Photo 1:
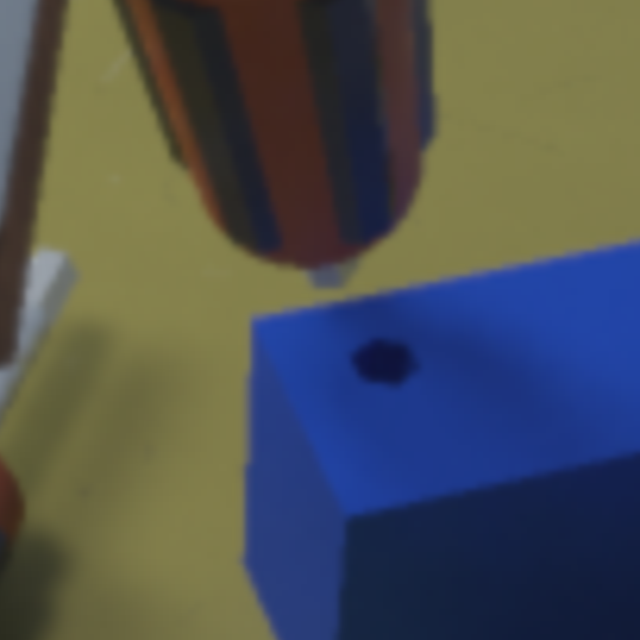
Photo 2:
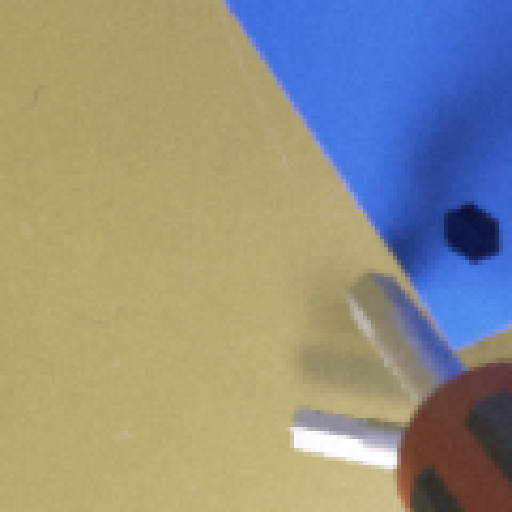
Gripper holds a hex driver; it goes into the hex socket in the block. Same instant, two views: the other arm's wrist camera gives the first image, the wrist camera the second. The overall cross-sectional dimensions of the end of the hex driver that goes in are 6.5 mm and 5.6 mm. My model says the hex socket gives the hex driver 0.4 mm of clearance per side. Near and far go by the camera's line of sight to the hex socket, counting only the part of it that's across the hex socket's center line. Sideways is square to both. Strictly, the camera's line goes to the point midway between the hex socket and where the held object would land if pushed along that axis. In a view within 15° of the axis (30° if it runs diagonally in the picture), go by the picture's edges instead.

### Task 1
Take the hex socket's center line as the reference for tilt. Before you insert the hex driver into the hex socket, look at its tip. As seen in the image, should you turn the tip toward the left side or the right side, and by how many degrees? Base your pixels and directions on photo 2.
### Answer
The right side, 28 degrees
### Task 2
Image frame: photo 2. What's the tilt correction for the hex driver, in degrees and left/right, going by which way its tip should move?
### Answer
28° right
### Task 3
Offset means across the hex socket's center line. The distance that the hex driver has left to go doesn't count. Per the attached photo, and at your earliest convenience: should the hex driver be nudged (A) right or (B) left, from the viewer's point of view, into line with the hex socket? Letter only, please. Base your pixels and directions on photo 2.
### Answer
A
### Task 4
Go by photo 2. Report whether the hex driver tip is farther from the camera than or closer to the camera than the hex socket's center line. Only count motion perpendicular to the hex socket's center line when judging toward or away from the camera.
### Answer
Farther
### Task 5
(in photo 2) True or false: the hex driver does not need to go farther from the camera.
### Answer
True
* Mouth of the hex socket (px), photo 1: [384, 362]
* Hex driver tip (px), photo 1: [329, 263]
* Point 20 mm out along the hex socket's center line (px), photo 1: [397, 210]
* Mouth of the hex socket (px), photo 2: [472, 233]
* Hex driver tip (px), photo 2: [372, 295]
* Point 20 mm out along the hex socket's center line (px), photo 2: [427, 318]
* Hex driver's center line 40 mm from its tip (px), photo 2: [505, 470]
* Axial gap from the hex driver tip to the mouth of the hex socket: 1.6 mm
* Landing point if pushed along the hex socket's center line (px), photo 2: [376, 289]
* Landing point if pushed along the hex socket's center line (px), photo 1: [329, 274]
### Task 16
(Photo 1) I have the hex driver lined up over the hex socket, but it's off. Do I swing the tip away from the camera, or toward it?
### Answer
Toward the camera.
